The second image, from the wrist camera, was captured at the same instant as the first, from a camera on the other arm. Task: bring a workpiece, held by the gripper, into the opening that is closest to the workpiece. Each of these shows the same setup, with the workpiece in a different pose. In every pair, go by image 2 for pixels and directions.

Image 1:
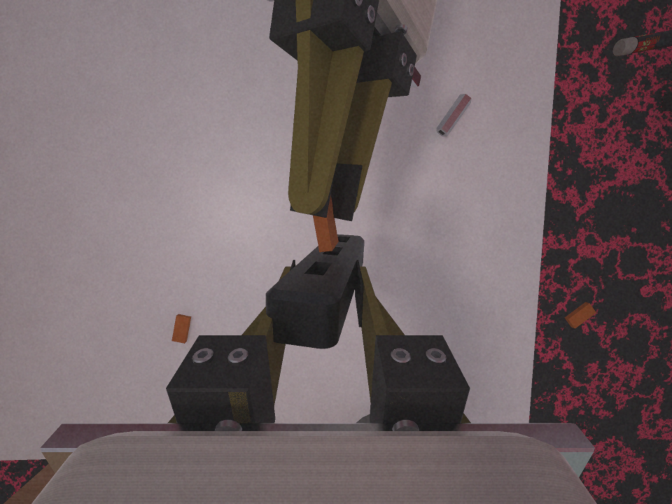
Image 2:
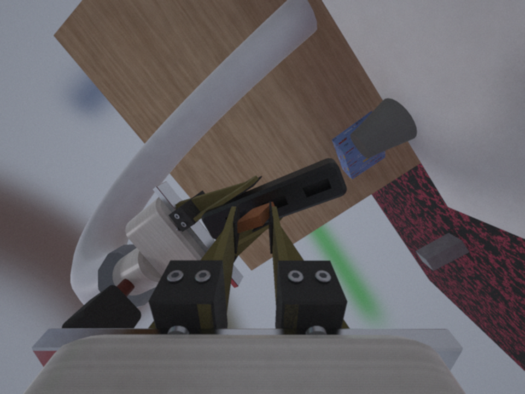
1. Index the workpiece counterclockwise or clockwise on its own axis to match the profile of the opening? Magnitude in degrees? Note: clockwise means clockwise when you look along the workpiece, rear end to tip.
0.6° counterclockwise

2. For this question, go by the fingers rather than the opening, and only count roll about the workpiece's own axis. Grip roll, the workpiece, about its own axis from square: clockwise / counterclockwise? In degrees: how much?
23.3° counterclockwise

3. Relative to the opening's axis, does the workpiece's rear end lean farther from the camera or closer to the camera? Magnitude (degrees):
6.4° closer

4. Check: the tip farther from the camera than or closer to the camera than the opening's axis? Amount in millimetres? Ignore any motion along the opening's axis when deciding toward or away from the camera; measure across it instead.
4 mm farther

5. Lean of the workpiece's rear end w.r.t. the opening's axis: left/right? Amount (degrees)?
9.4° left

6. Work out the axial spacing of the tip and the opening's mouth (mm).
3

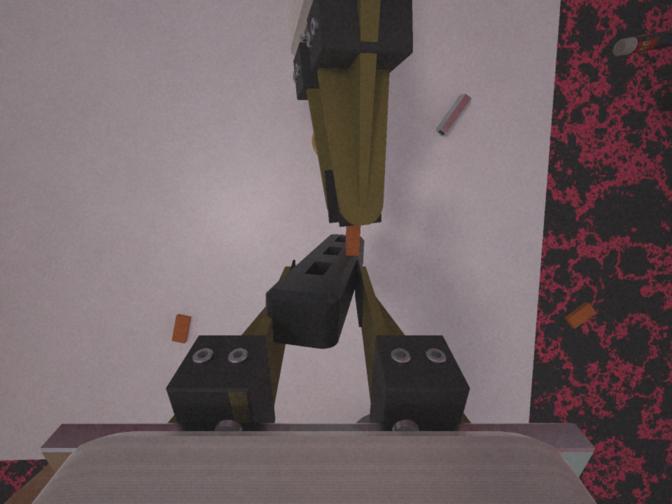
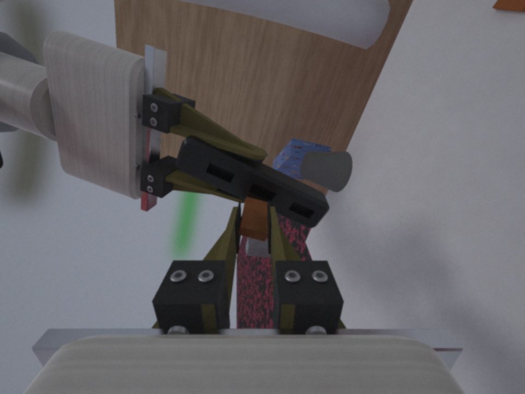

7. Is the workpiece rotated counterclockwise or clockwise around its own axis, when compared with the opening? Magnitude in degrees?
9.9° counterclockwise

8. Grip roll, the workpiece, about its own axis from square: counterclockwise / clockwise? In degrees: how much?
16.2° clockwise

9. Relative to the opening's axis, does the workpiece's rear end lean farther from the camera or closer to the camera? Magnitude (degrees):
0.0°

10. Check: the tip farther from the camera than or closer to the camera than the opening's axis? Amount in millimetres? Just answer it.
8 mm farther

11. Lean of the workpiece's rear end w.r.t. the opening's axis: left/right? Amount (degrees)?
0.0°

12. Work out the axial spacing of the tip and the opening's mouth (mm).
0
